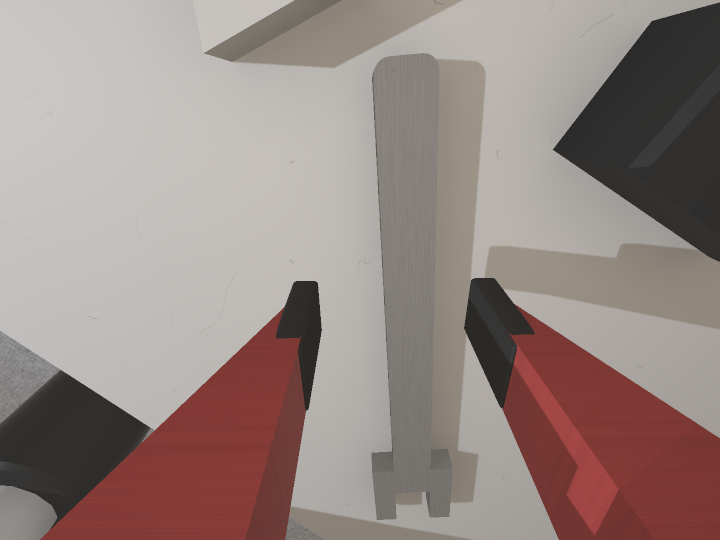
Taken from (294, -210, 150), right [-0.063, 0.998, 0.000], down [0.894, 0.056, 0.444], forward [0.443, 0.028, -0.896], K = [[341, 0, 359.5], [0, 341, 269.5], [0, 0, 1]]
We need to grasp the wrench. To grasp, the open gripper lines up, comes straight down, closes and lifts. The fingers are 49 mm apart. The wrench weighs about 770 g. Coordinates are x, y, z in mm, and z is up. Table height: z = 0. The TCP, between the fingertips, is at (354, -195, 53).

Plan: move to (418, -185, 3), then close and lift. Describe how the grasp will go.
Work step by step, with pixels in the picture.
Open fingertips: (346, 356) and (435, 355)
Their height above the table: 3 mm
Way in: clear.
The fingers overlap it by 10 mm from their tips.
Width at the pads: 23 mm
Once gripped, the pads press on it head-on.
Weight: about 770 g
Center of mass: (409, 375), 12 mm horizontally from the middle of where it's gripped
The pads can hold that.
Answer: It's held firmly, and lifts cleanly.
